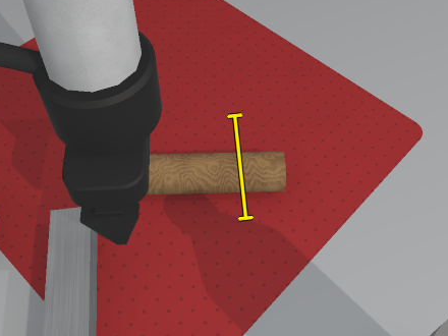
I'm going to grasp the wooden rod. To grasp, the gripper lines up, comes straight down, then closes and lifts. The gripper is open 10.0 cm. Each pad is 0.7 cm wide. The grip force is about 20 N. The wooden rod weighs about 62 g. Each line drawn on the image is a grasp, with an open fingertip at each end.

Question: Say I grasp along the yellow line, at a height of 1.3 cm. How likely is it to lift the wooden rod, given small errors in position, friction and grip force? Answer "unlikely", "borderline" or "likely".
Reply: likely
